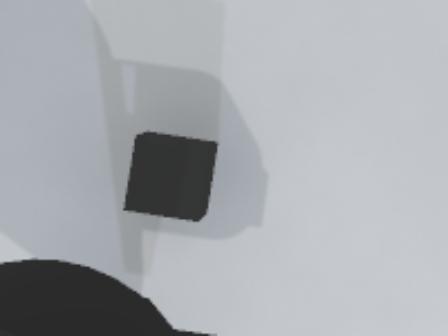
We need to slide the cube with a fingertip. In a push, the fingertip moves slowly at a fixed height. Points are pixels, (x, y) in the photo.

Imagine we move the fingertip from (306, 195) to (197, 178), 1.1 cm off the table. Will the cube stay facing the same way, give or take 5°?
Yes.
